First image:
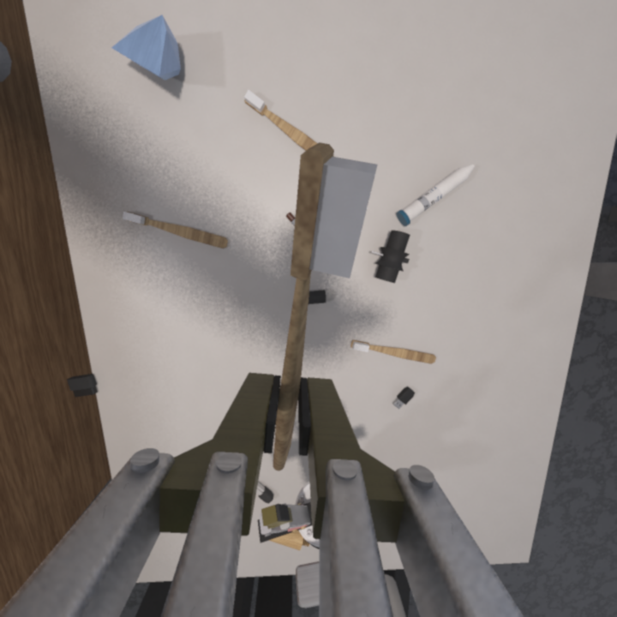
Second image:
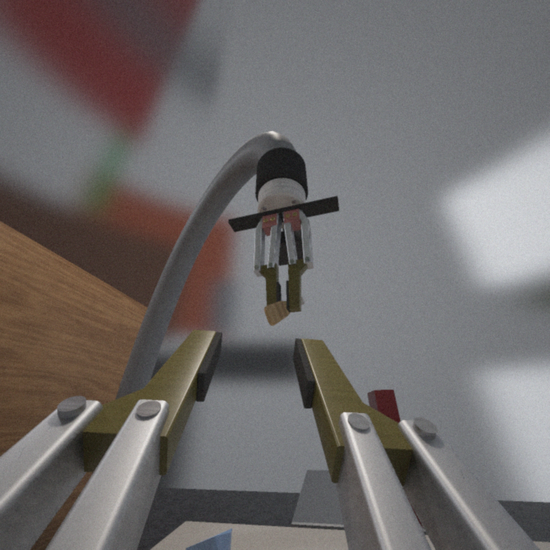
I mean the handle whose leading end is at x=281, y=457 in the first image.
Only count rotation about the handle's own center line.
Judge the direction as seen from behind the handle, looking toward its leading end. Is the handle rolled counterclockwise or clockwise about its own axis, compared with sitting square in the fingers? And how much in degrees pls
13 degrees clockwise
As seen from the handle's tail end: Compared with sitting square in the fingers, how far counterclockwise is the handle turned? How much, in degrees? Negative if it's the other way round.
-13
